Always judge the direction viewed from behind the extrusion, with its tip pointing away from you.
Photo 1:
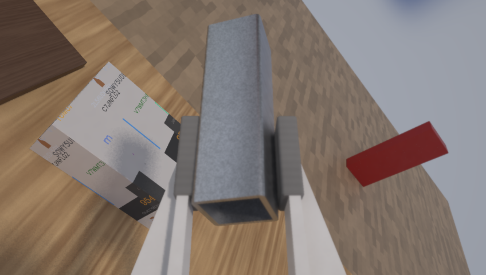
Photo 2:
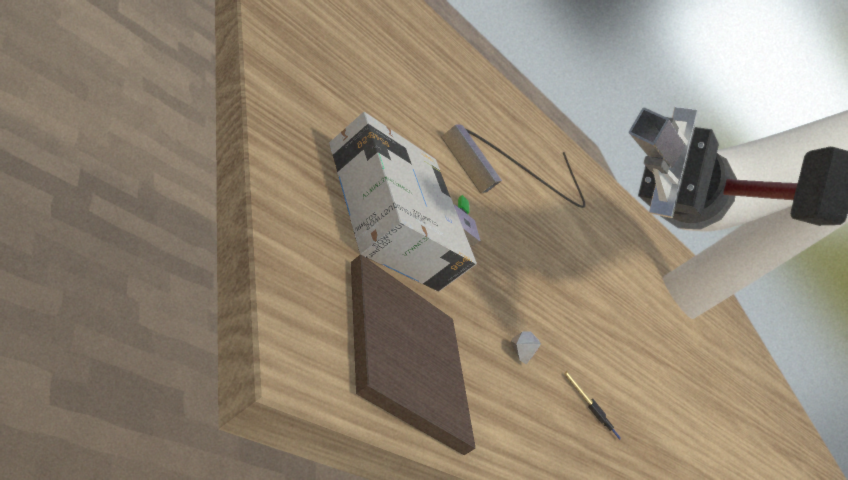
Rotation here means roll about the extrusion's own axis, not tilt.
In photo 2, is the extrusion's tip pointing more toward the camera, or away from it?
Toward
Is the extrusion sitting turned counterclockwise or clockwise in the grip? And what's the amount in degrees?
17 deg counterclockwise
